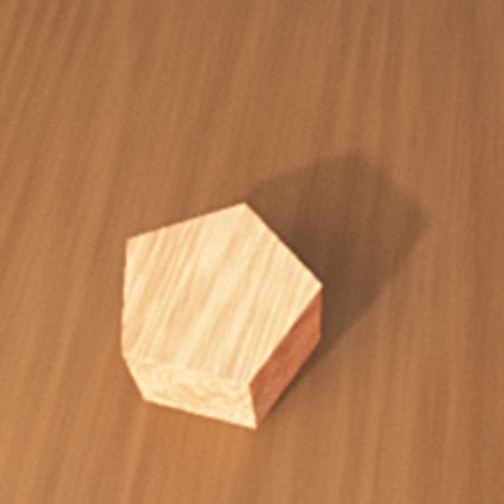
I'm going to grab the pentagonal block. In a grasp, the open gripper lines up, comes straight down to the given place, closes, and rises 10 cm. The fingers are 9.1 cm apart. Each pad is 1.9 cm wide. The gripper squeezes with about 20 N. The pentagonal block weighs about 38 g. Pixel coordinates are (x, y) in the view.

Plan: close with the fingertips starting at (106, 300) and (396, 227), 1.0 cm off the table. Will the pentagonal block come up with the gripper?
Yes
